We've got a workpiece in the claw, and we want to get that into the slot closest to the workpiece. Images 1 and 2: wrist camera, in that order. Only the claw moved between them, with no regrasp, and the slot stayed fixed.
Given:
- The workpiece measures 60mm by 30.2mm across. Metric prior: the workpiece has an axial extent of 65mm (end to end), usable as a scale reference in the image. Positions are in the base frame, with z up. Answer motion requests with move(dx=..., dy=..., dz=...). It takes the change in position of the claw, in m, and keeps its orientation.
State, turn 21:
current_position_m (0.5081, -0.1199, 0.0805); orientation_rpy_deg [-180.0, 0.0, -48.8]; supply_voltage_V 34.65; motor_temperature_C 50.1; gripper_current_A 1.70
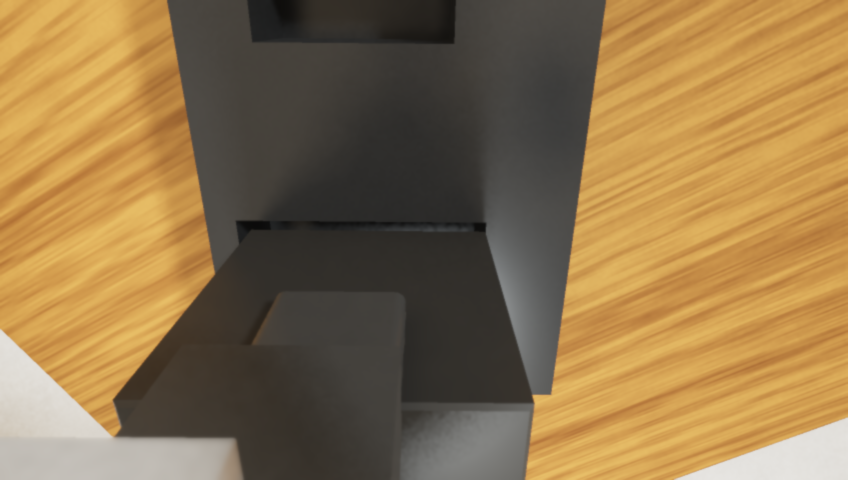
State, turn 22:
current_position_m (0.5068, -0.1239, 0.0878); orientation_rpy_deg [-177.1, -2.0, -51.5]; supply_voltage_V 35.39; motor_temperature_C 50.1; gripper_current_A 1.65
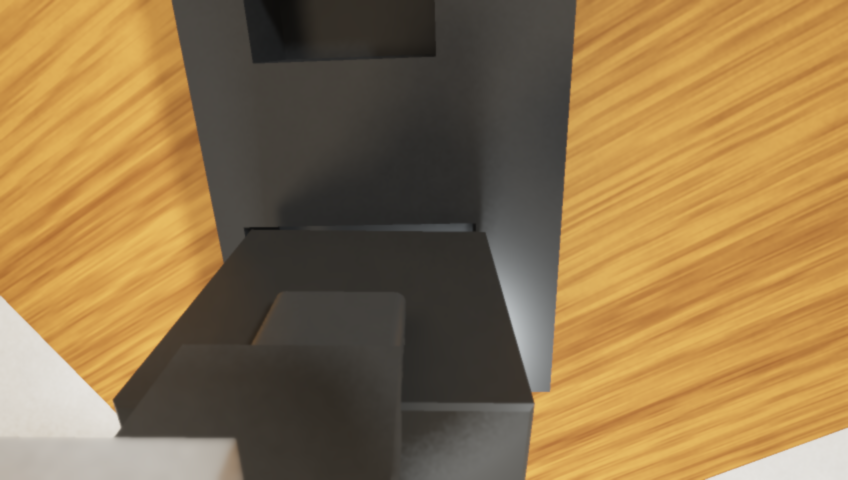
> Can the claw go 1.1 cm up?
move(dx=0.0000, dy=0.0000, dz=0.0110)

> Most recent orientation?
[-177.1, -2.0, -51.5]
